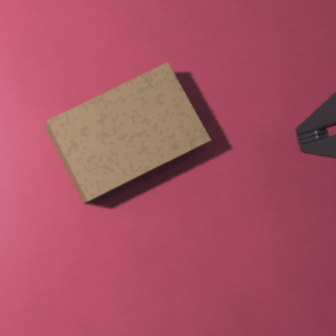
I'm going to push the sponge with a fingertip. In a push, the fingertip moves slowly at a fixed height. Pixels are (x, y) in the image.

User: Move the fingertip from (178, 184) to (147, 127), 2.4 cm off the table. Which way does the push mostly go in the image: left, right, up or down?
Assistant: up

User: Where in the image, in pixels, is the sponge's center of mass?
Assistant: (124, 133)

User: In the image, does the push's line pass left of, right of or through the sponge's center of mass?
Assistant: Right of it

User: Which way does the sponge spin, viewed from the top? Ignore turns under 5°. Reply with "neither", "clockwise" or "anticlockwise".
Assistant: anticlockwise
